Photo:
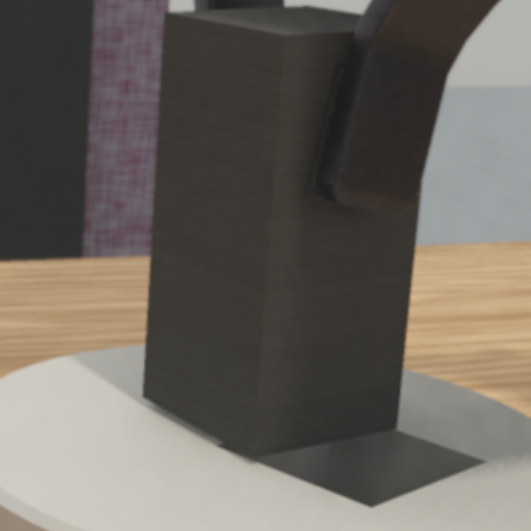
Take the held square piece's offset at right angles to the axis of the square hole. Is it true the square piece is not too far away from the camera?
No
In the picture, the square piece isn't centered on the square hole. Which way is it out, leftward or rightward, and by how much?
Leftward, 11 mm
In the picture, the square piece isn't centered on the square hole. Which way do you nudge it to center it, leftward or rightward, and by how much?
Rightward, 11 mm
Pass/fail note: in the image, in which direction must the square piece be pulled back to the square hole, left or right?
Right
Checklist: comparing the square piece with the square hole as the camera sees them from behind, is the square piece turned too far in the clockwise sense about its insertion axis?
Yes
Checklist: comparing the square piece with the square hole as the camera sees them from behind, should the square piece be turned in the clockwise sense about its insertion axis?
No
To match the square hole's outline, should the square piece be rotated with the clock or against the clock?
against
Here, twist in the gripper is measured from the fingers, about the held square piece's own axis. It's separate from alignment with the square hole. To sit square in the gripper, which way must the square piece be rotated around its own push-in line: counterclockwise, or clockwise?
It must be rotated clockwise, by 2 degrees.
